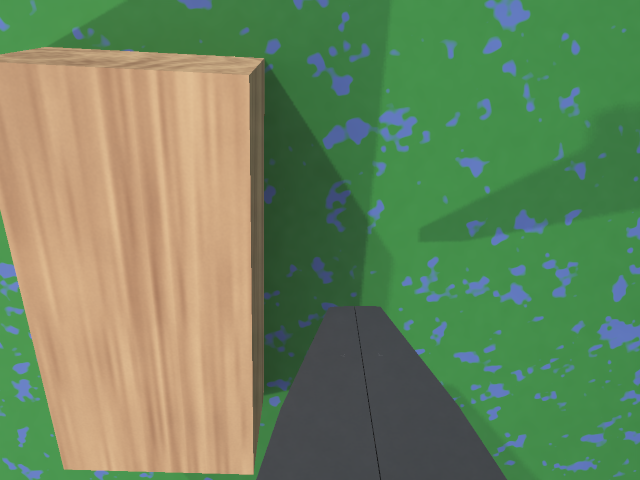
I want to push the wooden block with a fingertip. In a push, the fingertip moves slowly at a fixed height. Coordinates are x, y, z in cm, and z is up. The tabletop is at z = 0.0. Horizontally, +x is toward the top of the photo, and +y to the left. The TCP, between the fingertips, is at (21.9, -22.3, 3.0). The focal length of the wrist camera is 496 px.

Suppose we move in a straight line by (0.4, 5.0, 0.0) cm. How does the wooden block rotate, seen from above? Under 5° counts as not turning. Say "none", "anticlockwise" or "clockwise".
none
